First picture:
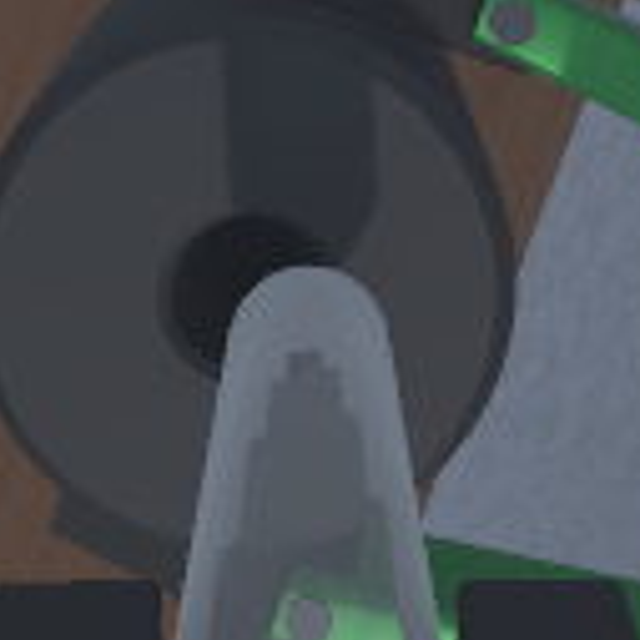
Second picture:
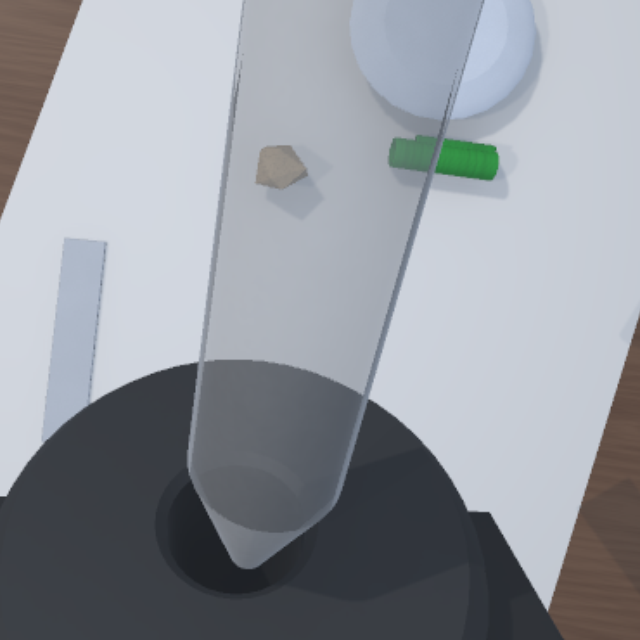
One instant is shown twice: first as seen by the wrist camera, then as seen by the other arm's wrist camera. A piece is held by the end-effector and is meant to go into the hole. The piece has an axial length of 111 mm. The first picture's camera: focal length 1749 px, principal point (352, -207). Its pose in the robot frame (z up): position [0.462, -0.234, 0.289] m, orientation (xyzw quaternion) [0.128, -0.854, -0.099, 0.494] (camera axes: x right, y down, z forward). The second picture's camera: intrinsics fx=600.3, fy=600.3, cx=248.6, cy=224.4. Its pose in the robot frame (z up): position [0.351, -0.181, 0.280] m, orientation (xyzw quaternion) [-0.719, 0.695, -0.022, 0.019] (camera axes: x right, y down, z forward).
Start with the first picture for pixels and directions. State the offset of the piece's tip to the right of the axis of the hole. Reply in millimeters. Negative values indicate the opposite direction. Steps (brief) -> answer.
Tip at (308, 312), hole at (249, 297)
Gap along the axis ≈ 2.2 mm
Pushed straight in, it lands at (308, 303)
Its miss has a component of 59.1 px to the right
Scale that way ≈ 11.09 px/mm
Offset = 59.1 / 11.09 = 5.3 mm
Answer: 5.3
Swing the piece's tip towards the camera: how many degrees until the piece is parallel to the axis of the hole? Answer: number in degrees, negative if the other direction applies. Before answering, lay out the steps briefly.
If it were straight, the piece would be seen about 19° from end-on
It's seen about 13° from end-on
Its tail end leans 19 - 13 = 6° nearer to the camera, so its tip points further from the camera
Answer: 6
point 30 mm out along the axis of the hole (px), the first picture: (234, 436)
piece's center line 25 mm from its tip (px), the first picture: (308, 393)
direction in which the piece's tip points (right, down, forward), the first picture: [-0.02, 0.05, 1.00]
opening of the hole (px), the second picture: (236, 516)
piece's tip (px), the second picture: (247, 552)
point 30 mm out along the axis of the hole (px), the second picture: (245, 269)
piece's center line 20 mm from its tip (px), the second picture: (280, 387)
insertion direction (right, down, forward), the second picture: [-0.03, 0.88, 0.47]
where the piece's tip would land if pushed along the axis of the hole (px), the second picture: (246, 566)
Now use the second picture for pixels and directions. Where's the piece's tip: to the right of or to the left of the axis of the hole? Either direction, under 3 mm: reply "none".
none
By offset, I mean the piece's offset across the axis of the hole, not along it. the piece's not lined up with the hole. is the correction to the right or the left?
to the left
